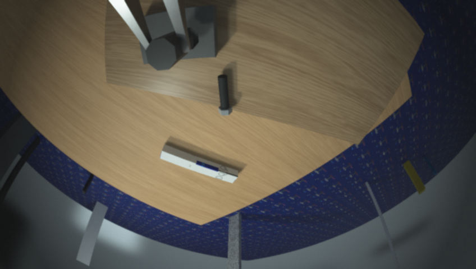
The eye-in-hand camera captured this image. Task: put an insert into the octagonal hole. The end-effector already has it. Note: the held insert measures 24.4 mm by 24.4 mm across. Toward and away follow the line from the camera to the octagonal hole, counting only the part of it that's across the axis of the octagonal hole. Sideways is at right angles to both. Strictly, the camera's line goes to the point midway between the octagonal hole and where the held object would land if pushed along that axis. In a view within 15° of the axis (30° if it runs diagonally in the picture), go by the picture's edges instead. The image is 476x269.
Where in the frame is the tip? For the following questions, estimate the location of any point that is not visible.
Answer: (181, 42)
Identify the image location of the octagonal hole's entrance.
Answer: (187, 38)
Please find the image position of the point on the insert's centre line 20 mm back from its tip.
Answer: (173, 46)
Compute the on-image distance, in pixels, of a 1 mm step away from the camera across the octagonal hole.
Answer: 0.9
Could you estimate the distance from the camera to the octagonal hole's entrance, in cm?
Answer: 19.5 cm
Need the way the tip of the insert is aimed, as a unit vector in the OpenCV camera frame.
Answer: [0.04, -0.64, 0.76]
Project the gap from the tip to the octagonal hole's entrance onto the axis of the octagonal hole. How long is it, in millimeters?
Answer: Can't tell exactly at this size: about 13 to 33 mm. A closer look would help.
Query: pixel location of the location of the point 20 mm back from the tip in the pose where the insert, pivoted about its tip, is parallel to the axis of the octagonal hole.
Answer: (174, 46)
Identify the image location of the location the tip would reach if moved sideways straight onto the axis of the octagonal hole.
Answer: (181, 42)
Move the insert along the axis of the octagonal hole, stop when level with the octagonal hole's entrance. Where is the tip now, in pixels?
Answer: (187, 38)
